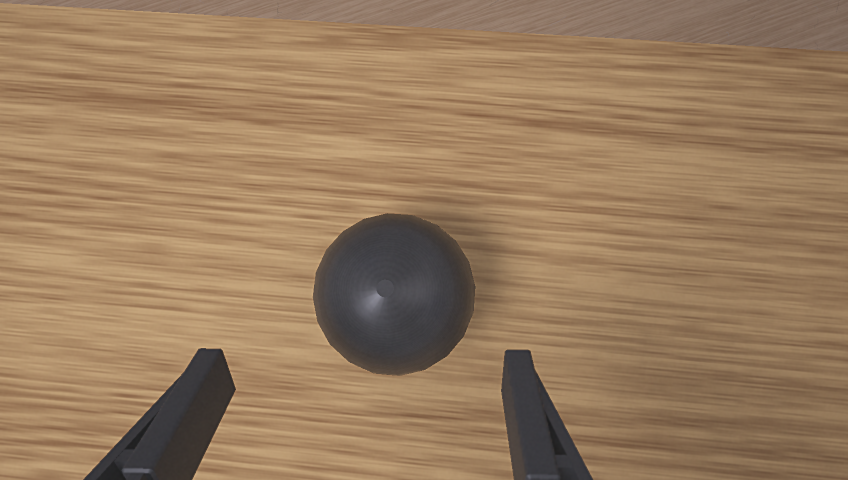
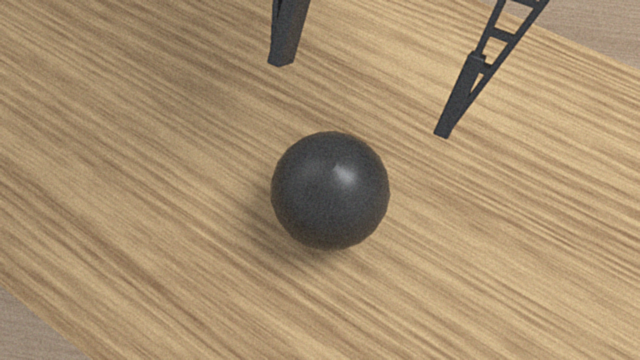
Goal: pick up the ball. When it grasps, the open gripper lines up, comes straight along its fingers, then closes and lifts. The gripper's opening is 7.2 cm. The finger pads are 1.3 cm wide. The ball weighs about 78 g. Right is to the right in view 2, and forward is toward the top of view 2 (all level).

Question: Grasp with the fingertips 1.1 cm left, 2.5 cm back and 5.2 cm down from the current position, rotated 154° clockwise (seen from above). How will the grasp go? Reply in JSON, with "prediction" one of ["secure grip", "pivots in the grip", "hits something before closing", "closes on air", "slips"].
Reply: {"prediction": "secure grip"}
